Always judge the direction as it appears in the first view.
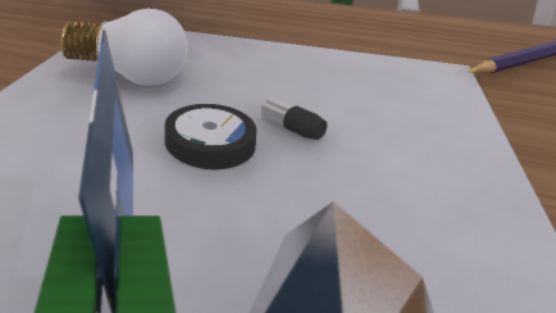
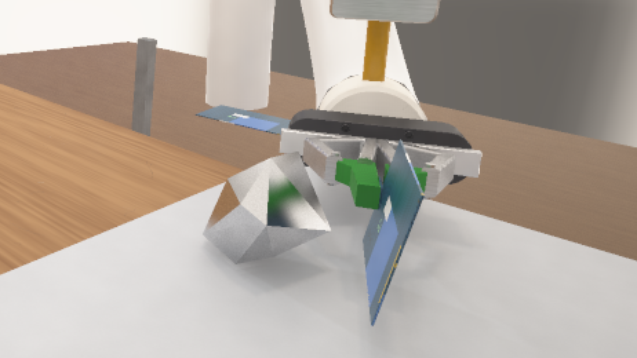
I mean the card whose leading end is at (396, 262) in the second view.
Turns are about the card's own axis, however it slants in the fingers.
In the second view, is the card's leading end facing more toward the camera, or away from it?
Toward
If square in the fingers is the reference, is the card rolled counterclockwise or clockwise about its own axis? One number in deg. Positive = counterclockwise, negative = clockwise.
11
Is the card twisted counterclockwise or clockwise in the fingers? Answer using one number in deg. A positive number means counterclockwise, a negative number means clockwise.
11
